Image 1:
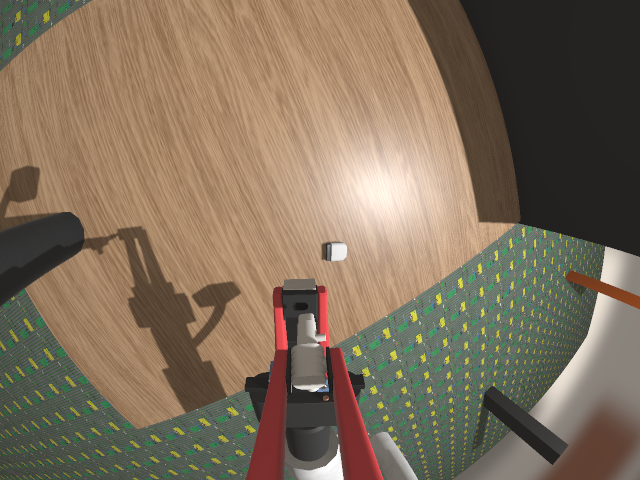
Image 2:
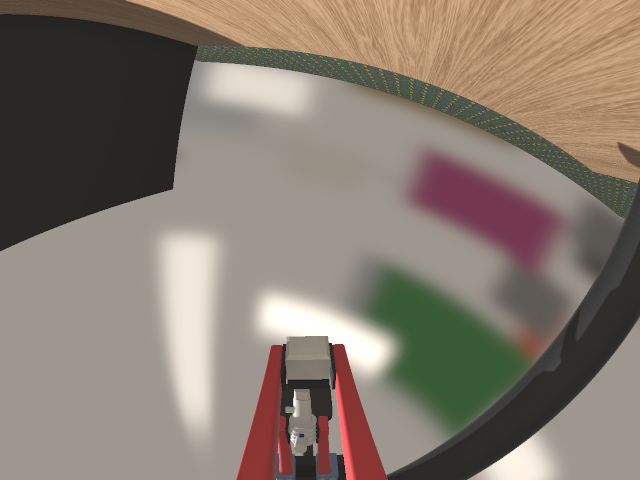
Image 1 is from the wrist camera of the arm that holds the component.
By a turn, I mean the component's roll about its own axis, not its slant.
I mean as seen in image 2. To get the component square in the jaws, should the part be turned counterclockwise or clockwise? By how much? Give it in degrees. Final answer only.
7 degrees counterclockwise
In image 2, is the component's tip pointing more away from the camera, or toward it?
toward
